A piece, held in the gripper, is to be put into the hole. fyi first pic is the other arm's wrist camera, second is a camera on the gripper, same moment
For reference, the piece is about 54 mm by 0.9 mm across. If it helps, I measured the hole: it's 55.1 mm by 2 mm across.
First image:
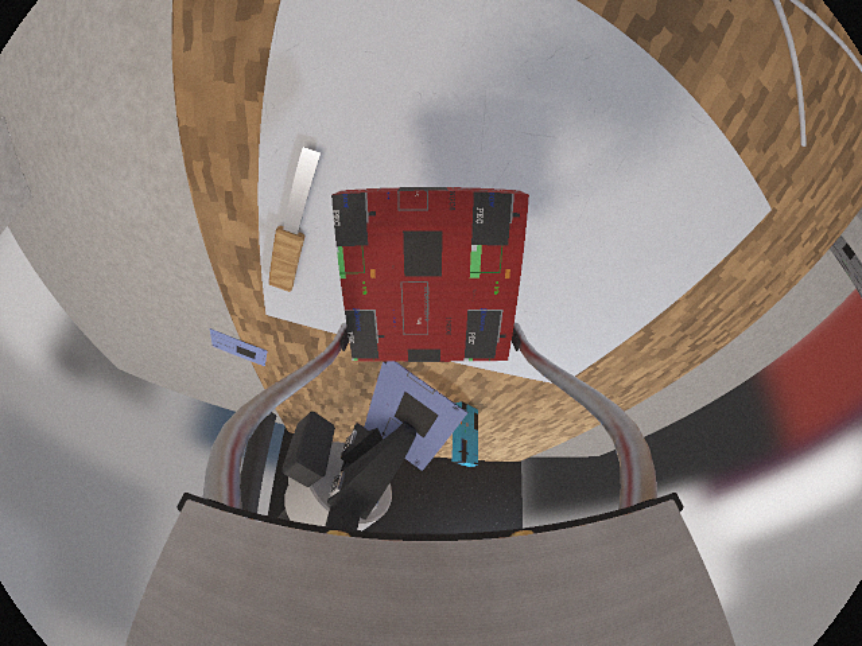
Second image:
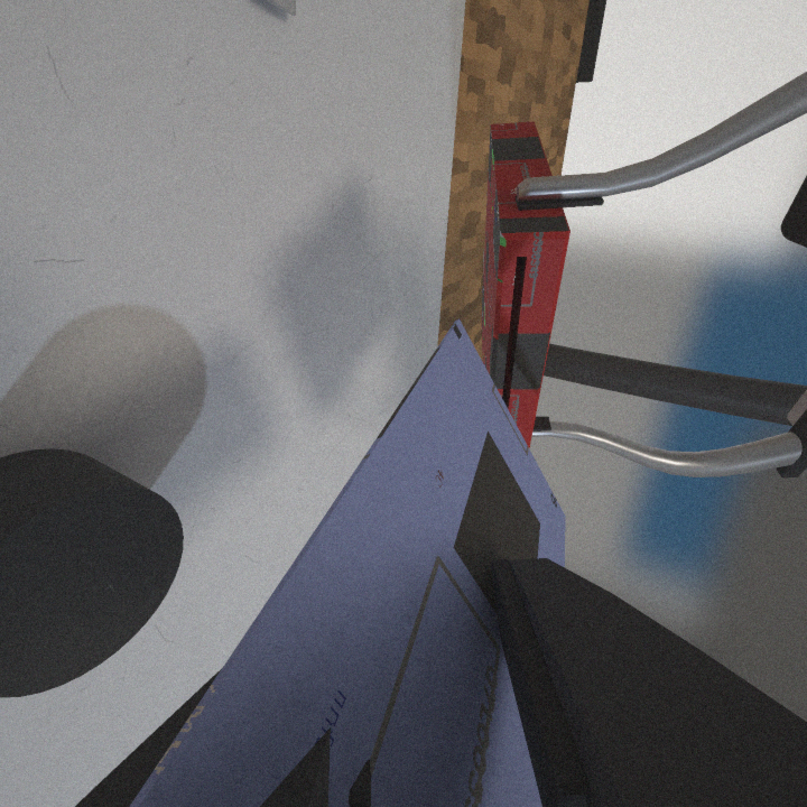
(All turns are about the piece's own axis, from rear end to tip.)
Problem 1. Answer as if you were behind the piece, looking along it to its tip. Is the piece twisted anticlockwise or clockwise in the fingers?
anticlockwise

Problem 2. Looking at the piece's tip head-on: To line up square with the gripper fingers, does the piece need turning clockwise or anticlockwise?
anticlockwise
